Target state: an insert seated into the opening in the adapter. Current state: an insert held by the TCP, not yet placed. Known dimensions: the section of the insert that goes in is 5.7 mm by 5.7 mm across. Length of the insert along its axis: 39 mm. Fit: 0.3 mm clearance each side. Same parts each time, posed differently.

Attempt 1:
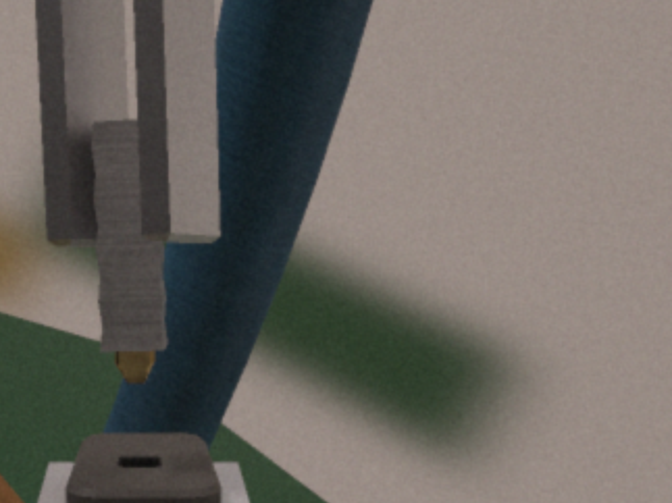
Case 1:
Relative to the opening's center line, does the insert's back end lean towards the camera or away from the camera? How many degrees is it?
0.0°

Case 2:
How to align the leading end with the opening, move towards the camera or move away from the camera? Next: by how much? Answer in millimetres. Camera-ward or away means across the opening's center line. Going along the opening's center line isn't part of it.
2.1 mm away

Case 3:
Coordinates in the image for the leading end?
[136, 382]

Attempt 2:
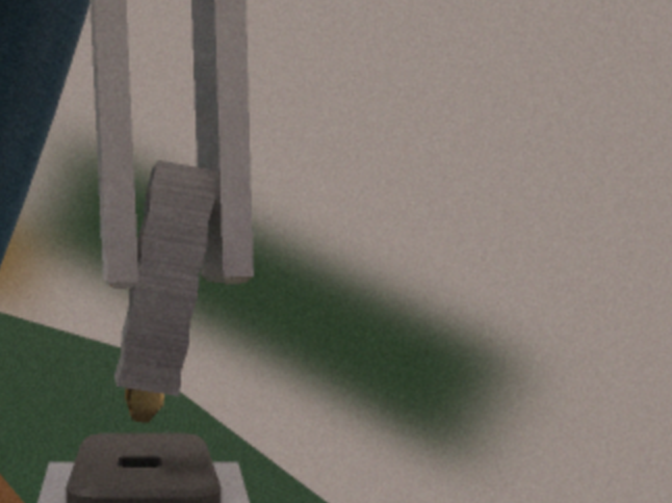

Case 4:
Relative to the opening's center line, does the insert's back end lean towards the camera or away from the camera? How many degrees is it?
0.8° away

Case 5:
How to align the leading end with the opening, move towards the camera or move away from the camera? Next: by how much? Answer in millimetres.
2.7 mm away

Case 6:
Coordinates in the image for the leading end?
[139, 420]

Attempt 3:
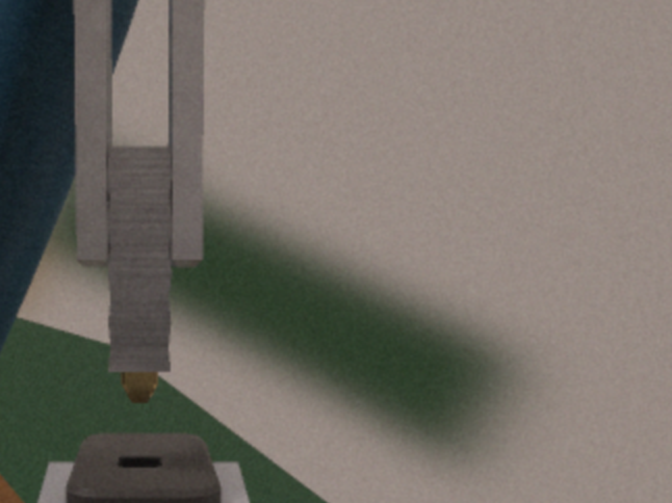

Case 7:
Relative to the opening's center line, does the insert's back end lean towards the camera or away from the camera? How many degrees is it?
0.0°

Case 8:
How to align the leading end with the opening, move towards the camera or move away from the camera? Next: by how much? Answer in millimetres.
0.0 mm

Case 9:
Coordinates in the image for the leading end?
[139, 401]

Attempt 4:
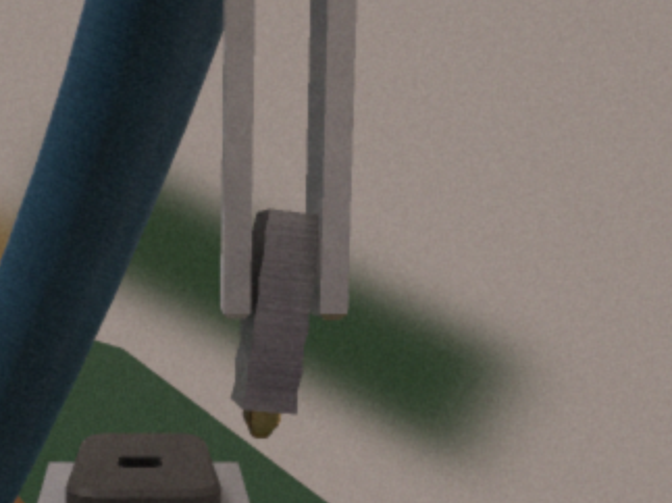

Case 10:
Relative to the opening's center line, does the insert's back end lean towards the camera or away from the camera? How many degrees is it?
0.1° towards

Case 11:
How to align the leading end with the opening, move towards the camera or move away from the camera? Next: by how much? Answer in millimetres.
13.3 mm towards

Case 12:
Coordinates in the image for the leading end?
[258, 436]

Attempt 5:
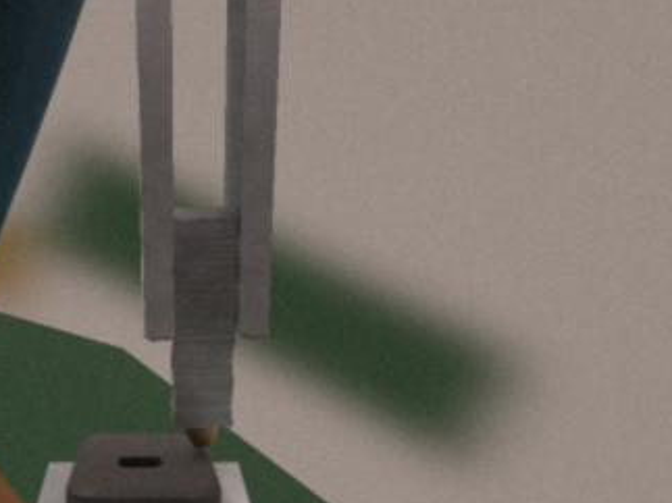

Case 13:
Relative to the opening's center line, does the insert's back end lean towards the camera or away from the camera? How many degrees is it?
14.8° towards

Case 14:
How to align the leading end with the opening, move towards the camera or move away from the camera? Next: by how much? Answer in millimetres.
6.7 mm towards

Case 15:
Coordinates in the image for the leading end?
[200, 443]

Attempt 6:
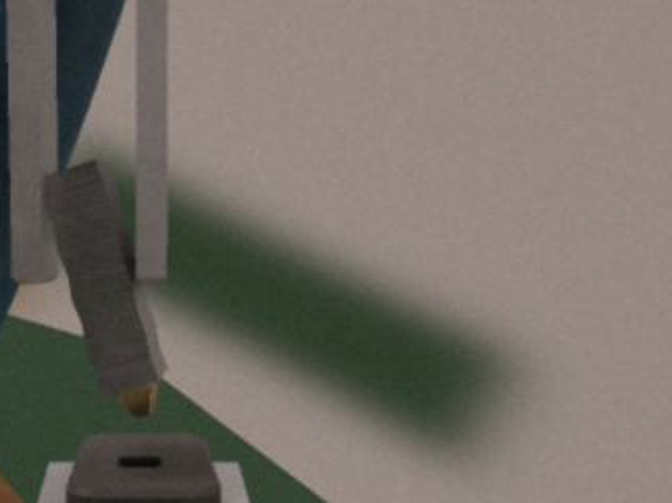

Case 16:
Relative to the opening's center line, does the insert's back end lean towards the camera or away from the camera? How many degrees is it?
1.5° towards

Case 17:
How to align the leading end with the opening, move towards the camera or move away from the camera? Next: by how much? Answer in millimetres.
1.6 mm away

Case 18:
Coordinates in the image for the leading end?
[144, 414]

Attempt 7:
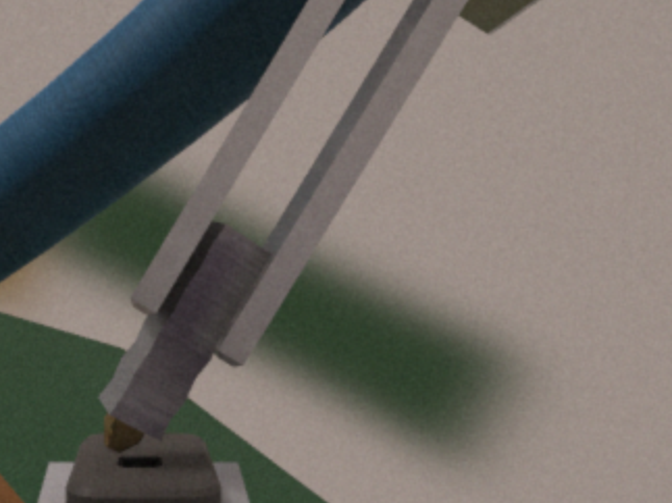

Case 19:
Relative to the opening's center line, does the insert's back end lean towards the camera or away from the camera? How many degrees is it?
0.6° away

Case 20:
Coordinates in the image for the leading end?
[111, 447]

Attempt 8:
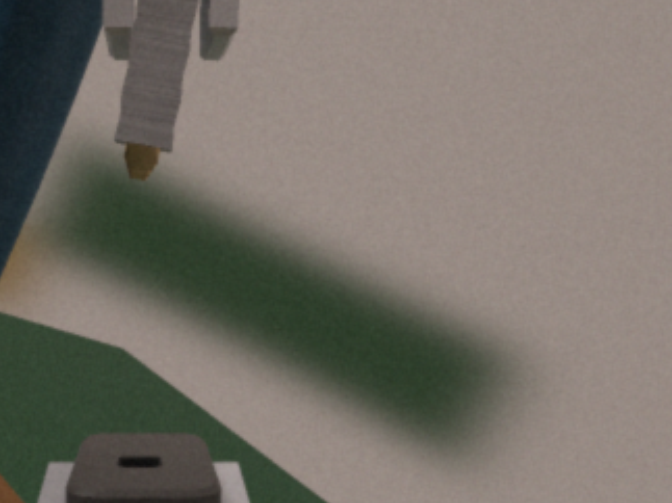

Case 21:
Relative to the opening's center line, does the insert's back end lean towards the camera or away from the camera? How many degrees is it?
5.7° towards

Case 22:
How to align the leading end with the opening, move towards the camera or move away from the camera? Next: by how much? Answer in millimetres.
10.2 mm towards

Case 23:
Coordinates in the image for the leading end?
[137, 179]
